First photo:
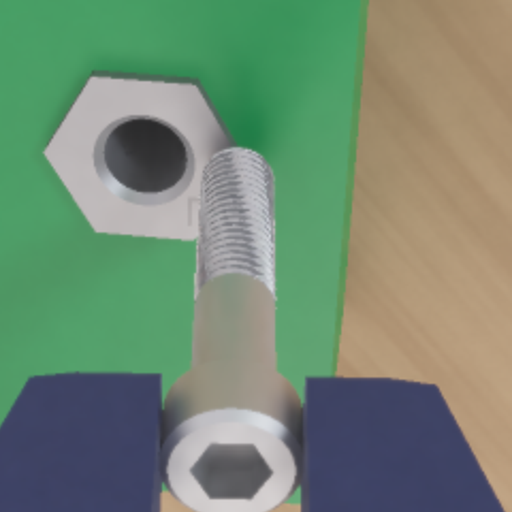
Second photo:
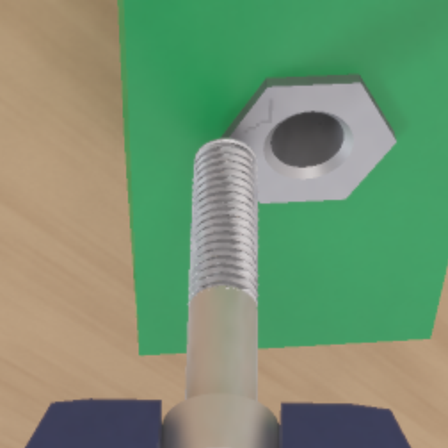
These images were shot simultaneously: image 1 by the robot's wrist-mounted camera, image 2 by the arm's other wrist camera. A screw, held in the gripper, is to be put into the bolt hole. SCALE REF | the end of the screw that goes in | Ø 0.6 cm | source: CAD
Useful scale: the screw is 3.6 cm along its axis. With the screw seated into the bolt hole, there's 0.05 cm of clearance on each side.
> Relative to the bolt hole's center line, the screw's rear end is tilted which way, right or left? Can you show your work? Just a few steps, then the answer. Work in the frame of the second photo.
Tip at (226, 160)
30 mm back along its center line: (220, 424)
If it were straight, that would be at (260, 426)
The difference has a component of 39.1 px left
At about 12.6 px/mm, that's 39.1 / 12.6 = 3.1 mm
Its rear end leans asin(3.1 / 30) = 6° that way, so its tip points right
Answer: left
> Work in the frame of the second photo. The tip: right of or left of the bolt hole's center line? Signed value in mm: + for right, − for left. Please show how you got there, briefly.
Tip at (226, 160), bolt hole at (308, 145)
Gap along the axis ≈ 1.4 mm
Pushed straight in, it lands at (224, 149)
Its miss has a component of 83.4 px left
Scale that way ≈ 10.77 px/mm
Offset = 83.4 / 10.77 = 7.7 mm
Answer: -7.7
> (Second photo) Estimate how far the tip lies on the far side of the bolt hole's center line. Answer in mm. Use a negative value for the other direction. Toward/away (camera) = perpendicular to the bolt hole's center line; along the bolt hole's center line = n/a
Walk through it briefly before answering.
The second photo: tip at (226, 160), bolt hole at (308, 145)
The first photo: tip at (237, 177), bolt hole at (144, 161)
Let g be the gap along the axis, d the offset away from the second photo's camera, and s the offset to the right in the second photo
s ≈ -7.7 mm
In the second photo it looks -0.2 mm out along the axis: 0.69 g + 0.72 d + 0.03 s = -0.2
In the first photo it looks -1.2 mm out along the axis: 0.52 g - 0.77 d + 0.37 s = -1.2
Solving: g = 1.3 mm, d = -1.2 mm
Answer: -1.2
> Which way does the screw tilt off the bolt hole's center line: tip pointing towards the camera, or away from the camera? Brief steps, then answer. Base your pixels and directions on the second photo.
If it were straight, the screw would be seen about 44° from end-on
It's seen about 43° from end-on
Its rear end leans 44 - 43 = 1° towards the camera, so its tip points away from the camera
Answer: away
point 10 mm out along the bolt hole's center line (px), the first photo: (123, 225)
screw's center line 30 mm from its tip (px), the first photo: (232, 411)
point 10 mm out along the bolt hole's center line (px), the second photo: (322, 224)
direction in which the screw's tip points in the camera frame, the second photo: [0.02, -0.81, 0.59]
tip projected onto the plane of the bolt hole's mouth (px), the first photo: (239, 168)
